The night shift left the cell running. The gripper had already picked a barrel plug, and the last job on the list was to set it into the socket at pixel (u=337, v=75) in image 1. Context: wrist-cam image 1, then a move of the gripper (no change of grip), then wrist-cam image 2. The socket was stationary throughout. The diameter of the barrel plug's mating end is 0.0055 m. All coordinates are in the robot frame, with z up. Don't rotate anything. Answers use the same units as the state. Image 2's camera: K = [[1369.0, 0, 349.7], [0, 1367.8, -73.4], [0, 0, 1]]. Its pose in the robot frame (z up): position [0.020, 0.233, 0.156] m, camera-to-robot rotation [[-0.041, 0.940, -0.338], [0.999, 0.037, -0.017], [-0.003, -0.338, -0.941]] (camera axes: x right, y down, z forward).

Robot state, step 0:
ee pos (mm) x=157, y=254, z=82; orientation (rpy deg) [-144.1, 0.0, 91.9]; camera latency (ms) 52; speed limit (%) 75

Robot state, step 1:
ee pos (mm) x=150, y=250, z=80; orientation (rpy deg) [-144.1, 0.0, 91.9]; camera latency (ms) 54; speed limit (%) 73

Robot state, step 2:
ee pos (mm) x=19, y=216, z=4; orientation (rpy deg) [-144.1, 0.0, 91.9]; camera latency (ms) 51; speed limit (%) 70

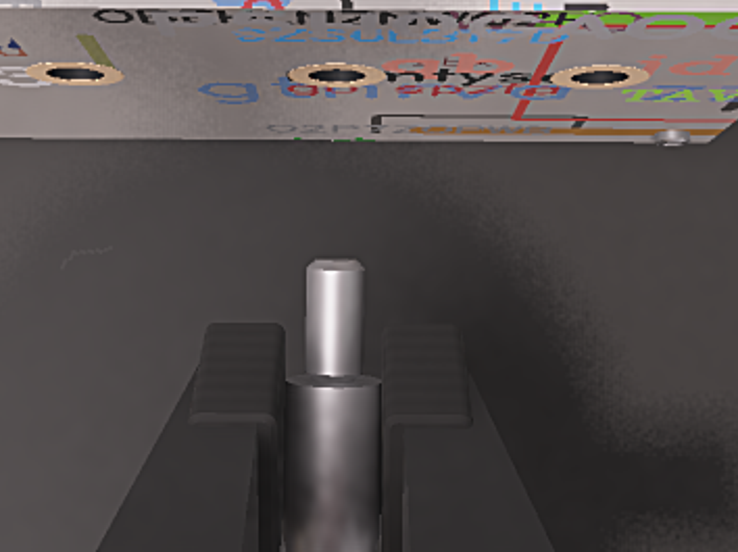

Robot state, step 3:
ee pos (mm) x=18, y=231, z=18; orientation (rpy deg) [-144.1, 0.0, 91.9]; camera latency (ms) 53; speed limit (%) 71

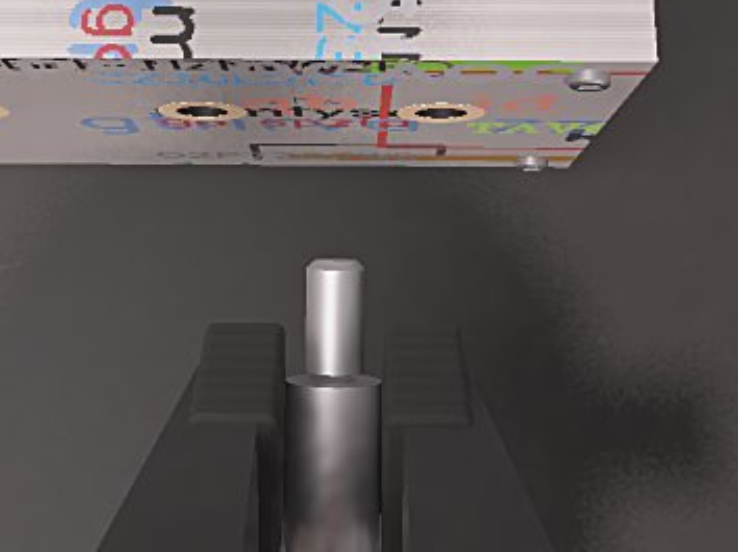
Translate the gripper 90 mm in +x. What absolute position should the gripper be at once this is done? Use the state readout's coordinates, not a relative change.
x=108, y=231, z=18
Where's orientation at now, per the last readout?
[-144.1, 0.0, 91.9]
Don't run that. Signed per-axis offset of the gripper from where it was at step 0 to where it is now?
x=-139, y=-23, z=-64
